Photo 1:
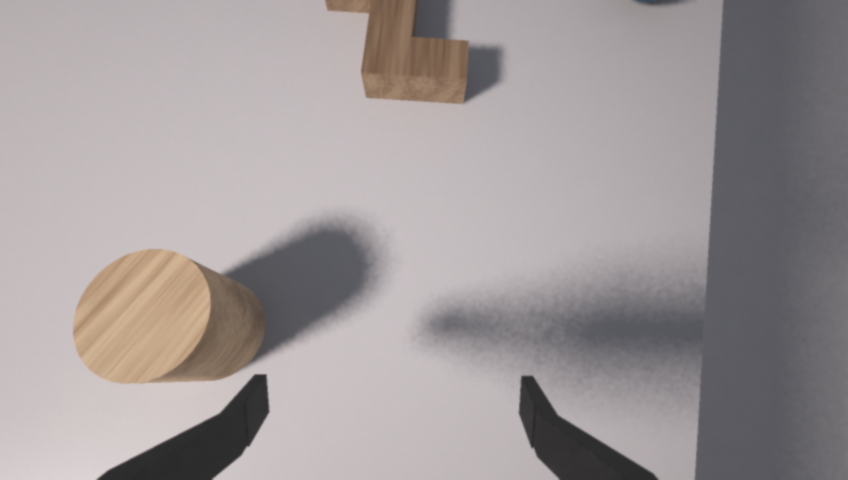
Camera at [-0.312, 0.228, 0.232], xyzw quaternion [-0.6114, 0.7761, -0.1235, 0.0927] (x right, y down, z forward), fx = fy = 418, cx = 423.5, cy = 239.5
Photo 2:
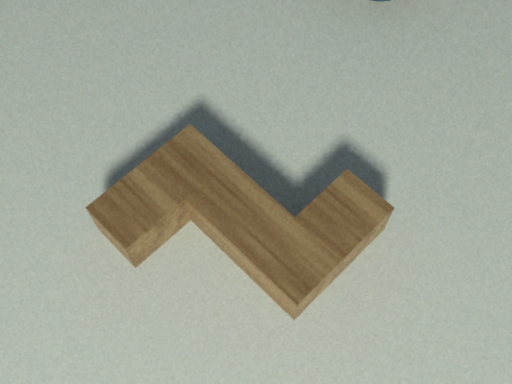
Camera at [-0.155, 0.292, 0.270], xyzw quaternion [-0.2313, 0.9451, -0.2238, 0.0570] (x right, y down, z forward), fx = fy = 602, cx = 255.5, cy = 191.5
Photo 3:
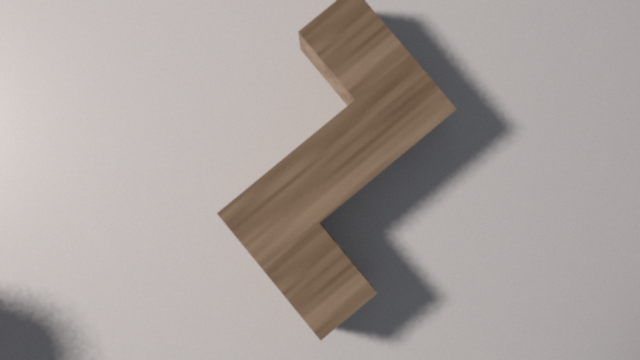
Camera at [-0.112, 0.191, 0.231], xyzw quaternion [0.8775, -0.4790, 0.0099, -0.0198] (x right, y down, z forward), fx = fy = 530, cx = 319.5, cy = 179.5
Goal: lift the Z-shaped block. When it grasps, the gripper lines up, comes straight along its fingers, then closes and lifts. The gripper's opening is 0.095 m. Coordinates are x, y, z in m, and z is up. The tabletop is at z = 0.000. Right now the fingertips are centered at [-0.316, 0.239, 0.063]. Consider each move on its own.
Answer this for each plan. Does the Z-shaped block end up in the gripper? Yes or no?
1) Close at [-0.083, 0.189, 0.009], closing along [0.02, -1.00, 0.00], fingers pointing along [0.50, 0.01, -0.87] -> Yes
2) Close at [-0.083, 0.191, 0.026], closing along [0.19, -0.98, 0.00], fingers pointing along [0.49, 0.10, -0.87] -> No
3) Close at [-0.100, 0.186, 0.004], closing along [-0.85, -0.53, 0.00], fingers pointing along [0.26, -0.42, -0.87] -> No
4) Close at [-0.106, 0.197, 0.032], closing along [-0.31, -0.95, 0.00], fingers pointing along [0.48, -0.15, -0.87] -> No
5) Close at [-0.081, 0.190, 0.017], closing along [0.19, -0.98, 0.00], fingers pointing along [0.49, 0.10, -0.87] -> Yes
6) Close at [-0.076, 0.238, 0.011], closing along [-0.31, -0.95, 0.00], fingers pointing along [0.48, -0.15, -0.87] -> No
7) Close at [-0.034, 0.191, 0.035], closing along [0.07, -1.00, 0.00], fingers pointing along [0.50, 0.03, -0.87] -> No
